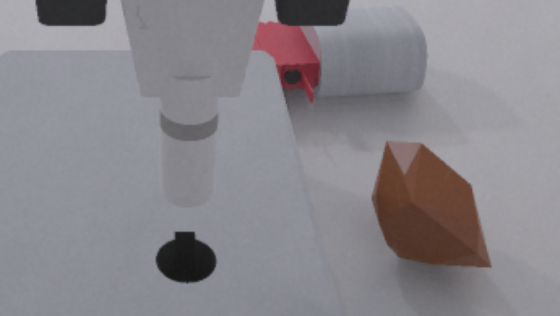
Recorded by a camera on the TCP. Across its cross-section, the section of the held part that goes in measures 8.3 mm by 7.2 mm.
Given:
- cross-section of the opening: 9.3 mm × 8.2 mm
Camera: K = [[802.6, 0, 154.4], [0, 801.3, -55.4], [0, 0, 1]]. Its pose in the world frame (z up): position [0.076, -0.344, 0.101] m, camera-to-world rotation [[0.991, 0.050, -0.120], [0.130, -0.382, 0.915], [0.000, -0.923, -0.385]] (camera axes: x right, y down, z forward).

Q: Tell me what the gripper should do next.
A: It's lined up and straight, so push it straight in.
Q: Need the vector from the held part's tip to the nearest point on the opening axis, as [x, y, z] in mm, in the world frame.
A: [0.0, 0.0, 0.0]
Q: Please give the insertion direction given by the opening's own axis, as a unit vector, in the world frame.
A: [0.00, 0.00, -1.00]
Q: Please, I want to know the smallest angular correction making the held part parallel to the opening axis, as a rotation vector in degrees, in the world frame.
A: [0, 0, 0]
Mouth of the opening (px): [186, 259]
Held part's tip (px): [187, 189]
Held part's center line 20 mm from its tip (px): [190, 54]
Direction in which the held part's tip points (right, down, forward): [0.00, 0.92, 0.39]
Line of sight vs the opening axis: 46°
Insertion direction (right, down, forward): [0.00, 0.92, 0.39]
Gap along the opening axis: 11.8 mm
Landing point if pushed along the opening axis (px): [186, 259]
